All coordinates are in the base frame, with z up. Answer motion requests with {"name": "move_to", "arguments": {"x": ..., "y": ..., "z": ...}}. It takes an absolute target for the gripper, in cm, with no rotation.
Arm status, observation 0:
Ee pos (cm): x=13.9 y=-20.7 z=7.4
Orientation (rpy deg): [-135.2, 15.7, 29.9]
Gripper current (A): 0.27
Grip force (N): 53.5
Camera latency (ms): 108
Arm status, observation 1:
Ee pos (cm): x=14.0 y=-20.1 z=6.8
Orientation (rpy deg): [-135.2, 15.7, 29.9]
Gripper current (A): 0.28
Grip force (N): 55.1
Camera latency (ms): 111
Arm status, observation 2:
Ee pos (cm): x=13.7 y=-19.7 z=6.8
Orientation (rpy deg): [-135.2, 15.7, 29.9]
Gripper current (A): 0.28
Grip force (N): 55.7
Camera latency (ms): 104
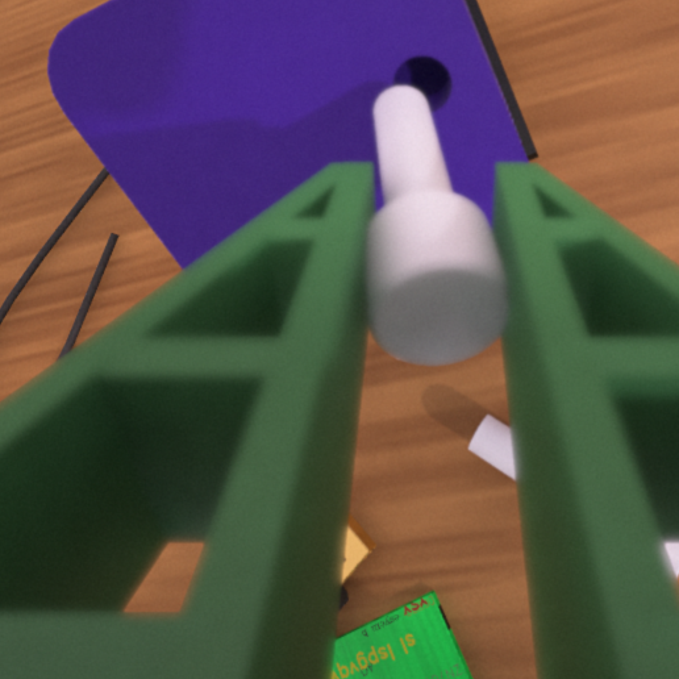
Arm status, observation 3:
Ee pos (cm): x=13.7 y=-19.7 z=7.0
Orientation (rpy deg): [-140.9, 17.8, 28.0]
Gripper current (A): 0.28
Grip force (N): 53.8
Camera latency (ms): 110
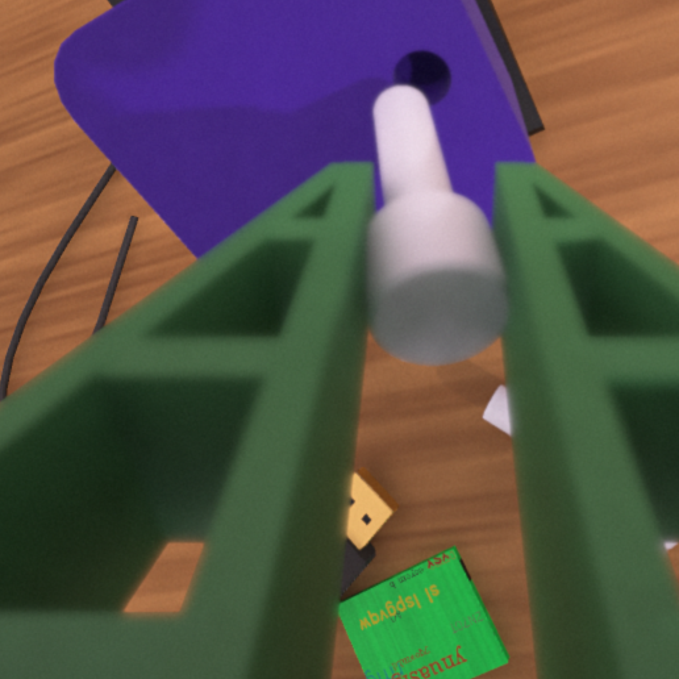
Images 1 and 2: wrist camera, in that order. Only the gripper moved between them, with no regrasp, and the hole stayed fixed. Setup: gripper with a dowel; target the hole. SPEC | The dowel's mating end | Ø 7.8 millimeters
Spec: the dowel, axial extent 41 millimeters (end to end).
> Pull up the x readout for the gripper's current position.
13.7
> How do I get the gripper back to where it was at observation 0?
{"name": "move_to", "arguments": {"x": 13.9, "y": -20.7, "z": 7.4}}
